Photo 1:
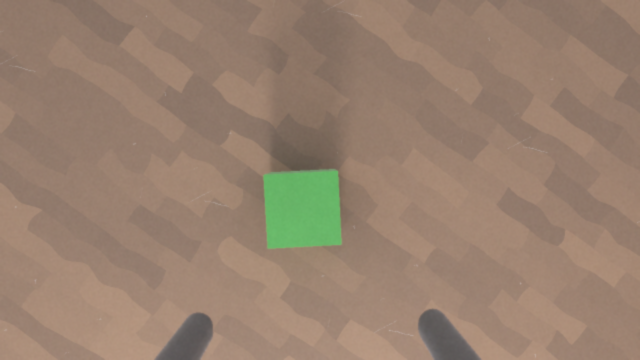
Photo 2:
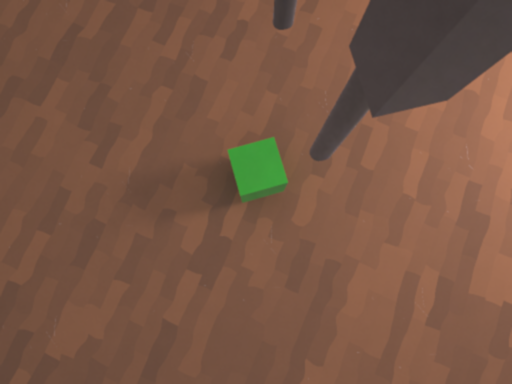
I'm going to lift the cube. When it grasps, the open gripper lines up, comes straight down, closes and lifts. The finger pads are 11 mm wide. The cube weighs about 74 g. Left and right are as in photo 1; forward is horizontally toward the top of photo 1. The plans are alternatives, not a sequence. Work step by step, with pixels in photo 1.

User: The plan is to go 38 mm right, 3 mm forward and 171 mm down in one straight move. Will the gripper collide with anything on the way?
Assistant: Path of the gripper's tip: [316, 327] to [369, 230]
Height above the table: 161 mm to -9 mm
After 121 mm, a finger hits the cube at [303, 245].
Answer: Yes

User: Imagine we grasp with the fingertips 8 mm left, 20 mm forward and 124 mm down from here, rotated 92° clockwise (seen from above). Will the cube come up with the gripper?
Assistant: Open fingertips: [299, 270] and [302, 161]
Their height above the table: 38 mm
Way in: clear.
The fingers overlap it by 6 mm from their tips.
Width at the pads: 43 mm
Once gripped, the pads press on it about 5° from head-on.
Weight: about 74 g
Center of mass: [303, 205], 1 mm horizontally from the middle of where it's gripped
The pads can hold that.
Answer: Yes.

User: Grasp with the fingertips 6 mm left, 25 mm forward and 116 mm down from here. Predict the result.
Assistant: Open fingertips: [247, 209] and [361, 208]
Their height above the table: 46 mm
Way in: clear.
Between the pads: nothing. They close 2 mm short of it.
Answer: The fingers miss it, and close on air.
